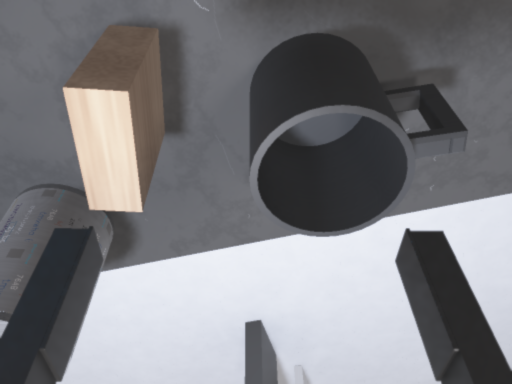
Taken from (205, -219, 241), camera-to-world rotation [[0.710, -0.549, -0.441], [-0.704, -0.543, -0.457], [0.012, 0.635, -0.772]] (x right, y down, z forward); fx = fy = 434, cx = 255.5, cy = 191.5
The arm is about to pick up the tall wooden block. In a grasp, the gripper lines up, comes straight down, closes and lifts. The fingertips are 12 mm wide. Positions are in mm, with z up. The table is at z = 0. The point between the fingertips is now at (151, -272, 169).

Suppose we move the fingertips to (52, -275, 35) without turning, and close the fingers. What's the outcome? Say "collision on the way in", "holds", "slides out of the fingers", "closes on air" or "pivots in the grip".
holds

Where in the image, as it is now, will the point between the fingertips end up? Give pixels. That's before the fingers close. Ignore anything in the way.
(133, 163)

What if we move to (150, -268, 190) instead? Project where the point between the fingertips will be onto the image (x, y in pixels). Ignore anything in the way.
(231, 314)

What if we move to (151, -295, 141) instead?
(301, 213)

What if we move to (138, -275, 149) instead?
(225, 222)

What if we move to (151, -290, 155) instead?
(292, 237)

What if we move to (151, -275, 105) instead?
(255, 117)

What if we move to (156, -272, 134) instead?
(261, 149)

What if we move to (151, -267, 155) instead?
(236, 195)

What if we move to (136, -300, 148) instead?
(277, 261)
